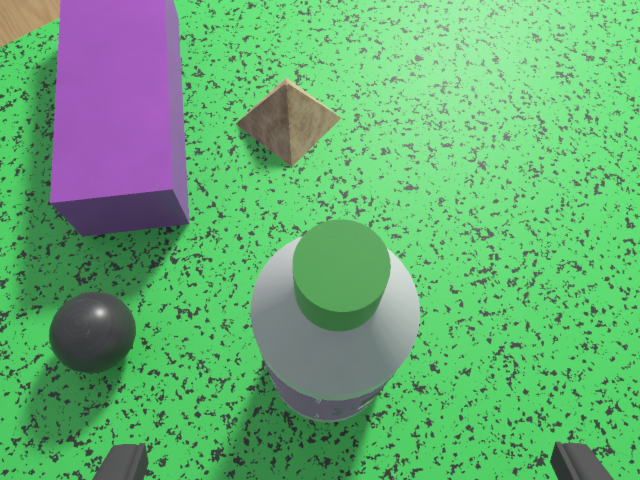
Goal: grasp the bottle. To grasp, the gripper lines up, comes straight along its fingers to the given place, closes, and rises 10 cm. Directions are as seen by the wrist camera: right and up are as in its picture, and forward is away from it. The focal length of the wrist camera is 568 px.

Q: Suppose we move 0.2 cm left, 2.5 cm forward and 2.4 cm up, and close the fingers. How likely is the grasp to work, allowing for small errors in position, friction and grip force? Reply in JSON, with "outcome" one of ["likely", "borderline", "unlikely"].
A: {"outcome": "unlikely"}

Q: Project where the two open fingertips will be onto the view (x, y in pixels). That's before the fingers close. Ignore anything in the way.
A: (165, 339) and (510, 339)

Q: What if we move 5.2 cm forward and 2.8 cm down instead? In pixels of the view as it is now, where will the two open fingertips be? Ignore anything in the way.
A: (193, 477) and (490, 476)

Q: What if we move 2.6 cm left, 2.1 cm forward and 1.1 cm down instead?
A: (79, 464) and (434, 463)

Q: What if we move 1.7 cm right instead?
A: (216, 452) and (620, 451)

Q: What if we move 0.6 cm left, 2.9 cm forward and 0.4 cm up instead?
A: (155, 402) and (492, 402)

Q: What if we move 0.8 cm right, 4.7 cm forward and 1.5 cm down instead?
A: (213, 445) and (519, 444)
